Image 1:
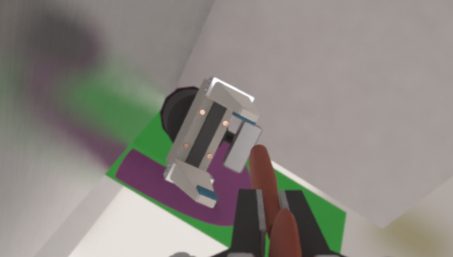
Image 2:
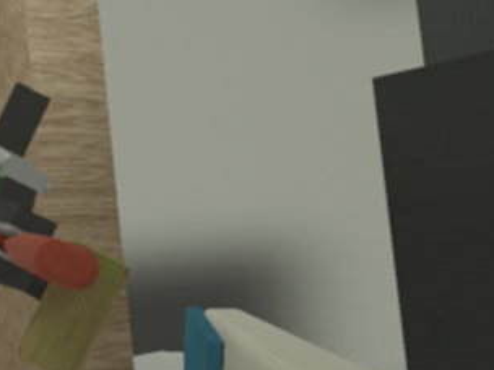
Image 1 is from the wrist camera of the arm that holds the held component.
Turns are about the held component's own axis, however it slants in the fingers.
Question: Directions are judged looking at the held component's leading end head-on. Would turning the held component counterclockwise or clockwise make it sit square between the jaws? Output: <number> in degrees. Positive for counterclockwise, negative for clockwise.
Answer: -6
